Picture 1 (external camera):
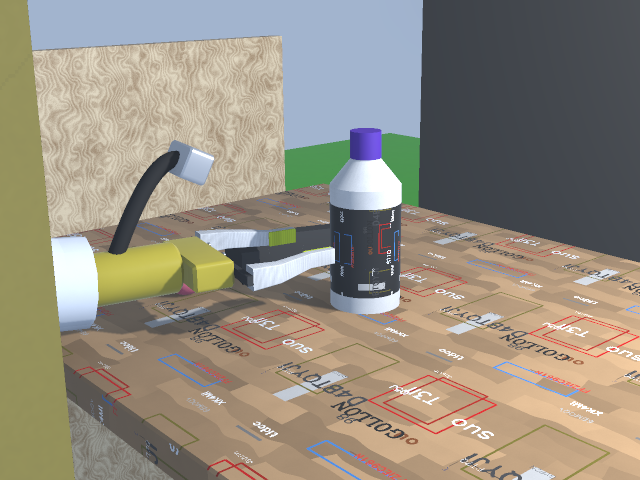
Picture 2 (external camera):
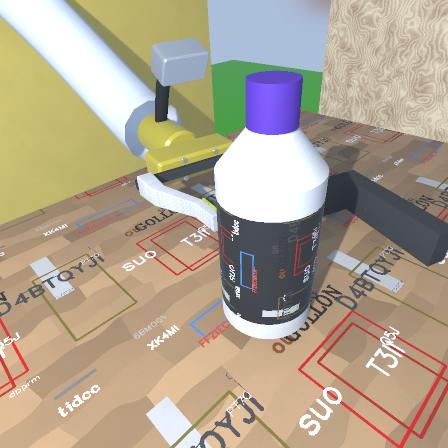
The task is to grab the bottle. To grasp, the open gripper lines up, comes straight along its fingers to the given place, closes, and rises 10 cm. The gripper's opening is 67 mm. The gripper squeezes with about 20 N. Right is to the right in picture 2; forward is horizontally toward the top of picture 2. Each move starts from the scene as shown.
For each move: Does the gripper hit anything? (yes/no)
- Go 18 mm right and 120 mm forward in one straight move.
no
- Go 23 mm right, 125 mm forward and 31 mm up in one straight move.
no
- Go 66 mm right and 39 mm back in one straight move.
yes
